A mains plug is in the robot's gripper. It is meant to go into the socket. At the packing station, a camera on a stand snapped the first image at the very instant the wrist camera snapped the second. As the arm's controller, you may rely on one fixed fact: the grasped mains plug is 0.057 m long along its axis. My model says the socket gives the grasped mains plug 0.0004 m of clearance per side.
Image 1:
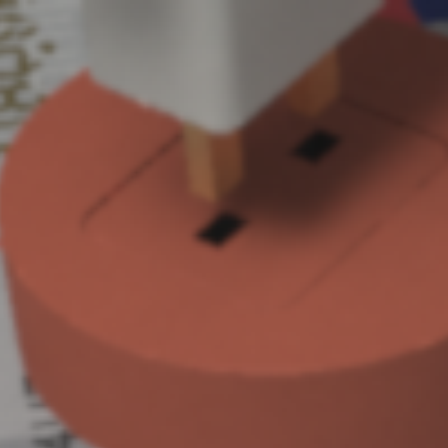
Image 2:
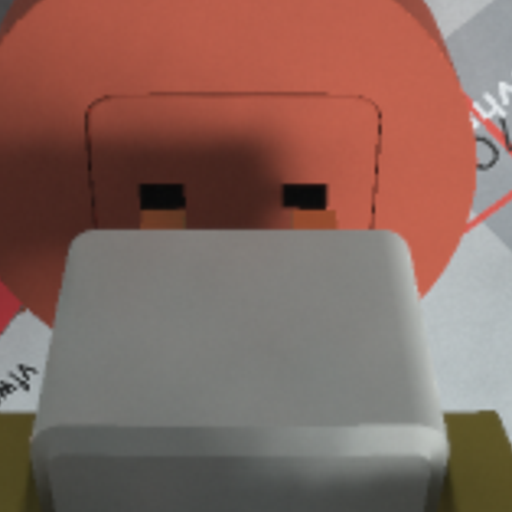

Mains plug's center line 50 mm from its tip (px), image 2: (239, 473)
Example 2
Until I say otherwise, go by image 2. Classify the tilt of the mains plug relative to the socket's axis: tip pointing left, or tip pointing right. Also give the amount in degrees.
0.0 degrees
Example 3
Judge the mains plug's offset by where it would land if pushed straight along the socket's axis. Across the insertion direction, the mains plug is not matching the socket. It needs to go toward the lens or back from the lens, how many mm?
Back from the lens, 1.0 mm.
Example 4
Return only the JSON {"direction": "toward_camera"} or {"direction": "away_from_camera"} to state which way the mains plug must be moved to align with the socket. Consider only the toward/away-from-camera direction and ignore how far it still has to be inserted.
{"direction": "away_from_camera"}
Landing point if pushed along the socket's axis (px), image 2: (239, 190)
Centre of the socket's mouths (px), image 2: (233, 196)
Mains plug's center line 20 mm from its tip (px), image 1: (254, 17)
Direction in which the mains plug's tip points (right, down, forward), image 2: [0.00, -0.60, 0.80]
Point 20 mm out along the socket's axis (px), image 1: (257, 63)
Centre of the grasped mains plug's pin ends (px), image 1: (266, 145)
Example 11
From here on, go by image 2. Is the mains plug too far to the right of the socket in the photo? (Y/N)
Y
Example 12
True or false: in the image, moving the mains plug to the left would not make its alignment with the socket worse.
True
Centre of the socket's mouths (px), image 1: (269, 187)
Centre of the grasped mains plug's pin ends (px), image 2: (239, 219)
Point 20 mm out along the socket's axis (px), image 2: (232, 275)
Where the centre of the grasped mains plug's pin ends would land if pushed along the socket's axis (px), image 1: (271, 192)
